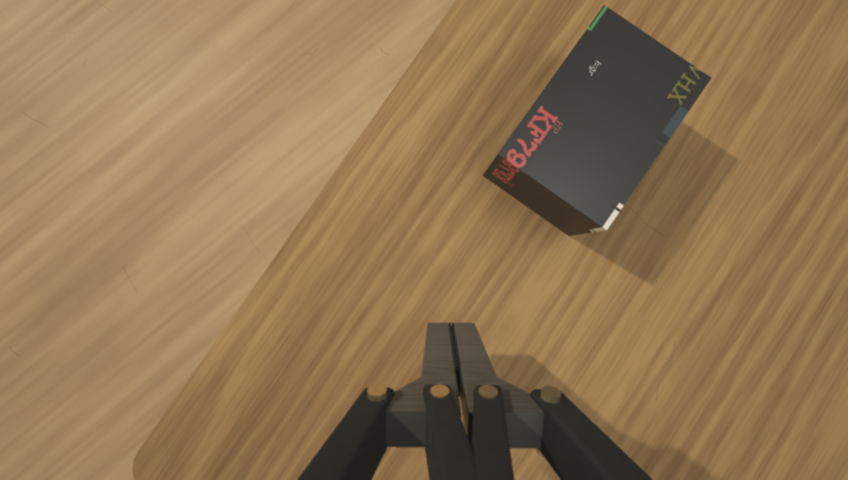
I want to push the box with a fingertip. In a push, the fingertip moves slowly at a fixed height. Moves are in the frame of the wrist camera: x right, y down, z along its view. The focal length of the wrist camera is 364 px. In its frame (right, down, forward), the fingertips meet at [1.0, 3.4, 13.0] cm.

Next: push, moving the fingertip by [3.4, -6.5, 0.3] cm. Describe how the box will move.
It slides, and turns clockwise by about 10° (seen from above).
